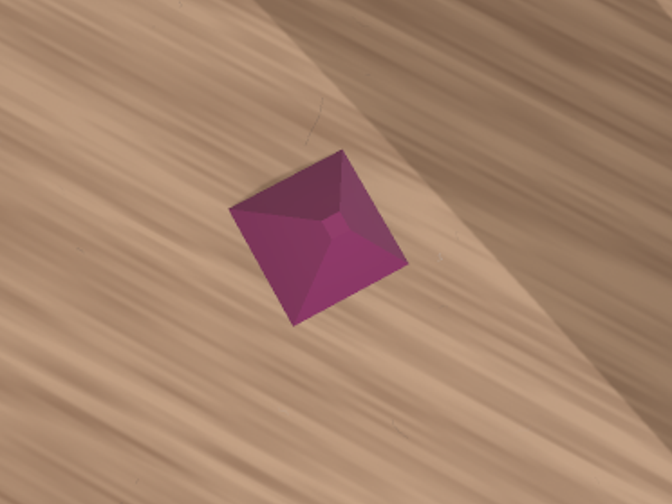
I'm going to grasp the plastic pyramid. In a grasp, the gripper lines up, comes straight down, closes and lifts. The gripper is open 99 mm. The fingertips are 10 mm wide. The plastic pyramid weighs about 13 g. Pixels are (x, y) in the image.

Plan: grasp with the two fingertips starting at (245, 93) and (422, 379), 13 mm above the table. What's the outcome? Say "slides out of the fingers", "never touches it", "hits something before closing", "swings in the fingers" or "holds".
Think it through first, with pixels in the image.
Way in: clear.
The fingers overlap it by 8 mm from their tips.
They meet a corner or a slope.
That's too steep for friction to hold.
Answer: slides out of the fingers
